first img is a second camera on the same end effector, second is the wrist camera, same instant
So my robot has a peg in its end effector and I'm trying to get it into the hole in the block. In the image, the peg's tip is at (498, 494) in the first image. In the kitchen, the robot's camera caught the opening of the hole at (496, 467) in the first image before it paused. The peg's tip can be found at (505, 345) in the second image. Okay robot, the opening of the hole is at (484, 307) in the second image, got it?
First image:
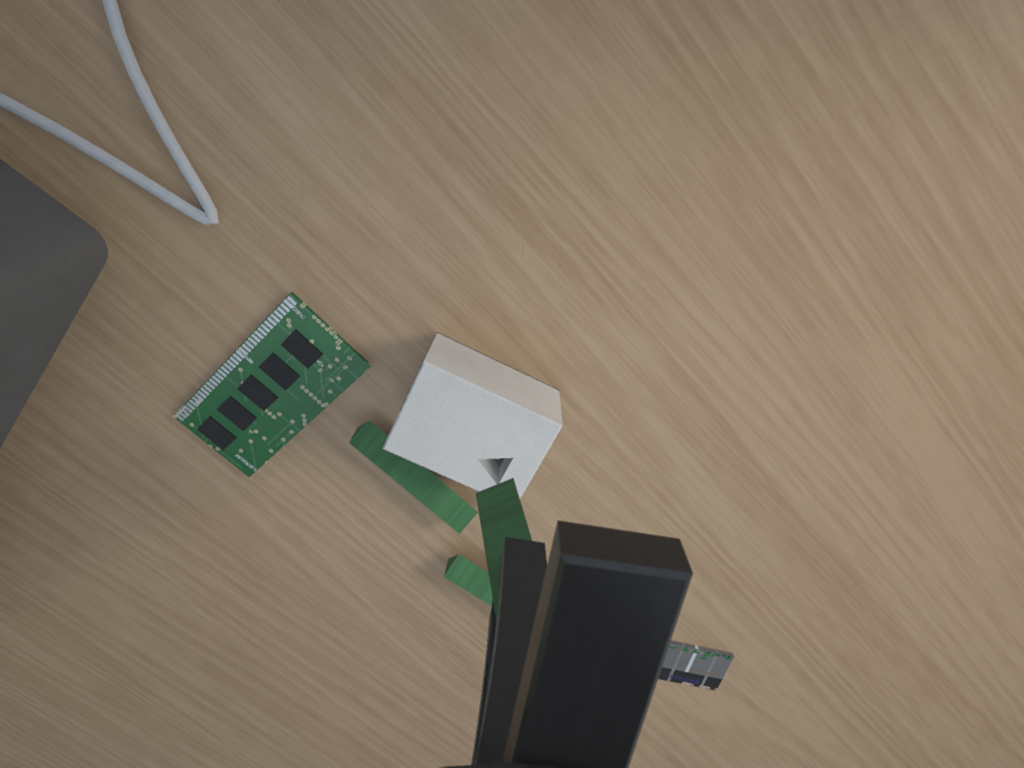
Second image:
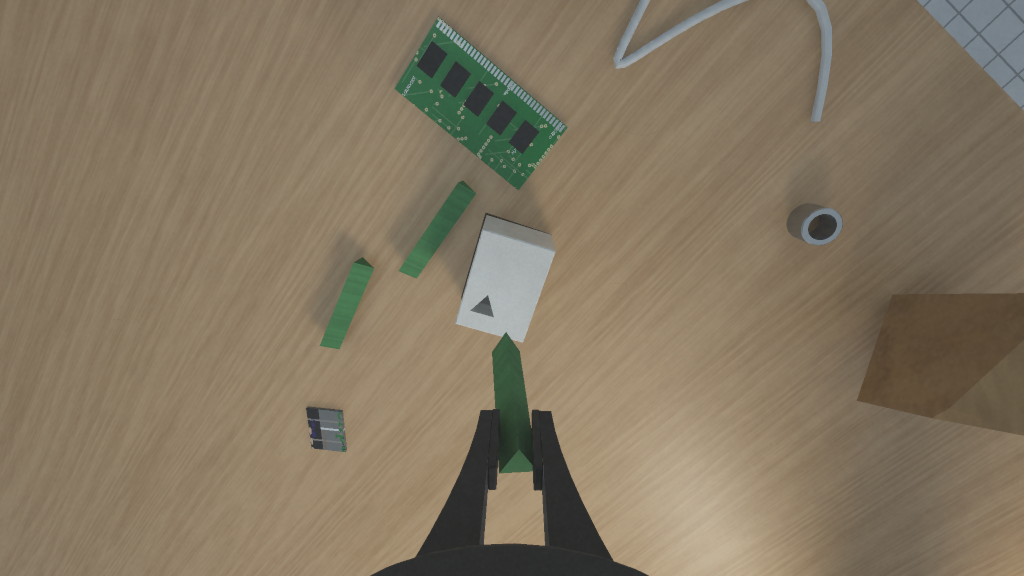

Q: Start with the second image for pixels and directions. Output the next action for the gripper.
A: Swing the peg's tail end 6° to the left and 8° nearer to the camera, pivoting on its tip. Roll it 17° clockwise, as seen from its tail end. Move the peg 11.5 mm to the left. Then guide it straight in.
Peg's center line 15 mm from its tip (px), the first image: (505, 521)
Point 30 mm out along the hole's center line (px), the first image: (490, 516)
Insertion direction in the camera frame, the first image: [0.03, -0.36, 0.93]
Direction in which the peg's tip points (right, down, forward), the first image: [-0.13, -0.30, 0.94]
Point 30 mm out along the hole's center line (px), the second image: (479, 336)
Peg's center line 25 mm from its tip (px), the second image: (510, 386)
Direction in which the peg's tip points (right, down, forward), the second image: [-0.08, -0.49, 0.87]
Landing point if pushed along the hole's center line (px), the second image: (507, 309)
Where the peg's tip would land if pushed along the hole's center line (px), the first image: (504, 438)
